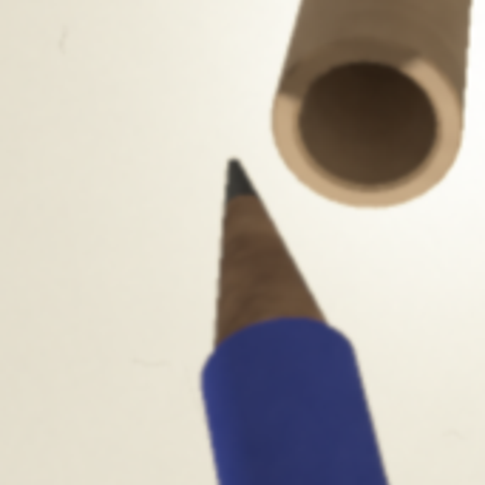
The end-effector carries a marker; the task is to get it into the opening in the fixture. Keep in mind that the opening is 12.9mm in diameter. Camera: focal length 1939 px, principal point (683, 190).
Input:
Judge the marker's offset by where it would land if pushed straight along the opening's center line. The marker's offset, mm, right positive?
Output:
-10.9 mm
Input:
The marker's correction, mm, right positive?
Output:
10.9 mm
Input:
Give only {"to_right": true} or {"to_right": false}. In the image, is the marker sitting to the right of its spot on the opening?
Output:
{"to_right": false}
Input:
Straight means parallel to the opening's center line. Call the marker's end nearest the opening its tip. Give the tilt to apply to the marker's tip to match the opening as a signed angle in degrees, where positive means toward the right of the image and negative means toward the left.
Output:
+18°
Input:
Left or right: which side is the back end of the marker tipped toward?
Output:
Right
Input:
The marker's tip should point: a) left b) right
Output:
b
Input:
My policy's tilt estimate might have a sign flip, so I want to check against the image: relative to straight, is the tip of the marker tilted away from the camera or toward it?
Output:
The tip is tilted toward the camera.
